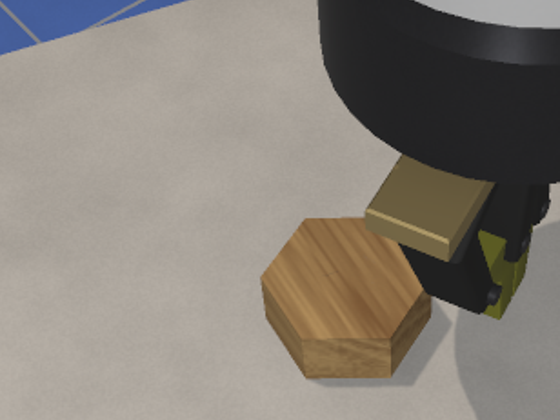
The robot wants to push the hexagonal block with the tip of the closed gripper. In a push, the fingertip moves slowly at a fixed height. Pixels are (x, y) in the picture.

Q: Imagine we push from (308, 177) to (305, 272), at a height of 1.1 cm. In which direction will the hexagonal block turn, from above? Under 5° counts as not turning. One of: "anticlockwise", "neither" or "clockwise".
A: anticlockwise
